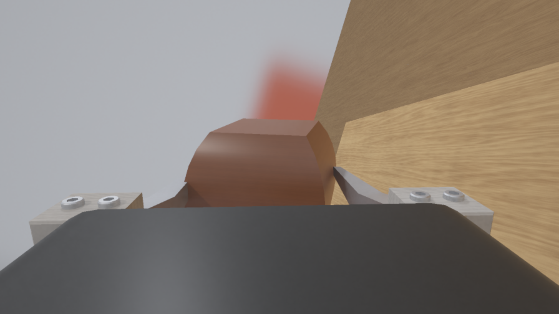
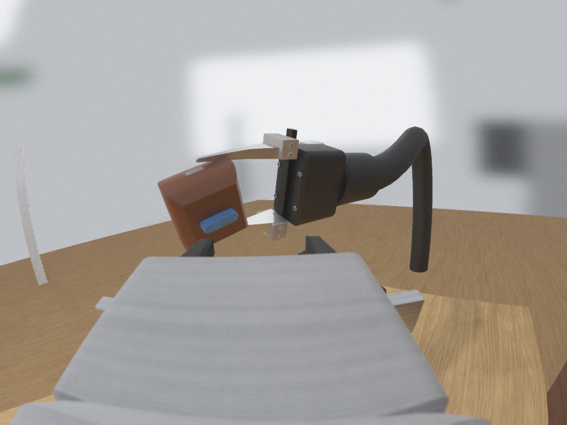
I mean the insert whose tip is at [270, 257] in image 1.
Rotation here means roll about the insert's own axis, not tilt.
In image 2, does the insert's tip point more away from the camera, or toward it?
Toward

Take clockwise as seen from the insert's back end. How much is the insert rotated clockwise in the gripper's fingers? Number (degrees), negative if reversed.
15

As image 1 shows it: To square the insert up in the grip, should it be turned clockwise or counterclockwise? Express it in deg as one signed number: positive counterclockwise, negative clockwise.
15

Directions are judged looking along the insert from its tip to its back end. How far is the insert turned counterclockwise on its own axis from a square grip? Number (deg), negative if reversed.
15
